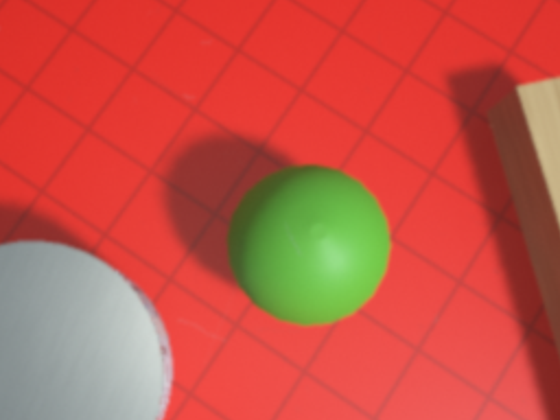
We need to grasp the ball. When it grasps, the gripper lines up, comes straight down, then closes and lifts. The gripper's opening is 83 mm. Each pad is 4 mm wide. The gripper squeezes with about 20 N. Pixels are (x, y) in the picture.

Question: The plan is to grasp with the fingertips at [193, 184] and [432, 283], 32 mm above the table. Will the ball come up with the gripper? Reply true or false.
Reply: true
